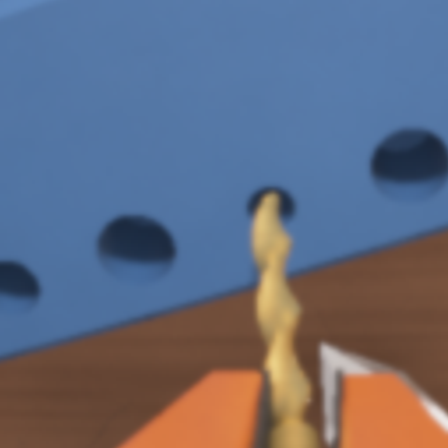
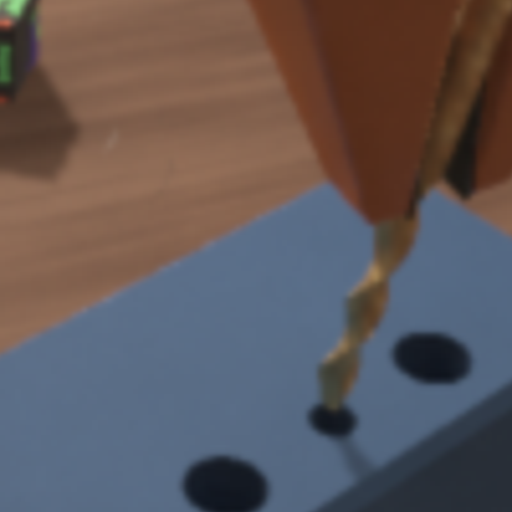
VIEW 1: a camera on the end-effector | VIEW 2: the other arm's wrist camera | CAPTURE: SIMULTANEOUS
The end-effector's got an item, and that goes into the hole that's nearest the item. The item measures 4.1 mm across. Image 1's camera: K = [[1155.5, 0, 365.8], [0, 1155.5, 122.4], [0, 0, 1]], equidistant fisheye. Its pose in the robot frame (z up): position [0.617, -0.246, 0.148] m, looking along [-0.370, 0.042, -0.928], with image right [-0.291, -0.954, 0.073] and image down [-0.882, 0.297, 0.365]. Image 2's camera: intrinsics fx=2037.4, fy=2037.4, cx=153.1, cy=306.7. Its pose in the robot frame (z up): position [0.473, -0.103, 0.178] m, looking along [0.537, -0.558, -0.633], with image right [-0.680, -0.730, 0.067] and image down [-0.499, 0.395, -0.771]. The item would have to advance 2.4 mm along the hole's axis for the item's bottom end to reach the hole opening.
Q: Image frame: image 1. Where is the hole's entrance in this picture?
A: (271, 209)
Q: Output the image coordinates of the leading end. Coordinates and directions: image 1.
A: (268, 208)
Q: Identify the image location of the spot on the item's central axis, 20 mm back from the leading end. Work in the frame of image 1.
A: (282, 338)
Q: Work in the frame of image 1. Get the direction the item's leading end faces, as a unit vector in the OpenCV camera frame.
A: [-0.13, -0.53, 0.84]
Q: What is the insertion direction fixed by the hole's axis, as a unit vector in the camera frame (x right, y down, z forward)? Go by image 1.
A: [-0.07, -0.37, 0.93]
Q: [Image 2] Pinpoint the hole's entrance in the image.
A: (333, 419)
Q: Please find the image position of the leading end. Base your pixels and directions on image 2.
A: (328, 395)
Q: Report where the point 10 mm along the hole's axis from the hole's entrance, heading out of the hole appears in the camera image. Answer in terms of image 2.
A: (345, 345)
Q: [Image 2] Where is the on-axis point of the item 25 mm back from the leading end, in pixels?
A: (397, 226)
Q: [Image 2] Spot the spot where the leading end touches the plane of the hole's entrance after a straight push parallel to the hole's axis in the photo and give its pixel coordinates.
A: (325, 412)
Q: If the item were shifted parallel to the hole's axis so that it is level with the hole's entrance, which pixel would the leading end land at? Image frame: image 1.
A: (268, 199)
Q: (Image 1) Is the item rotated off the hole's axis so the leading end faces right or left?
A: Left
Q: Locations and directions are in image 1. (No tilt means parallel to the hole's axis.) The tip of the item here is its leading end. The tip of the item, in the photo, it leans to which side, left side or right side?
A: left
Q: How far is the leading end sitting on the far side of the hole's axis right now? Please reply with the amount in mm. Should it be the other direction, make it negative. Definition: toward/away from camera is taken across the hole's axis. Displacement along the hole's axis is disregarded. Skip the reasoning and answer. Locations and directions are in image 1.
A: -1.2
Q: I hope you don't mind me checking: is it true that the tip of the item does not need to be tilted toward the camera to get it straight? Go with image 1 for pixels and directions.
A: Yes
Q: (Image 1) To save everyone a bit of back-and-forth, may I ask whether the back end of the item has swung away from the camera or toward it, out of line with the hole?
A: Away
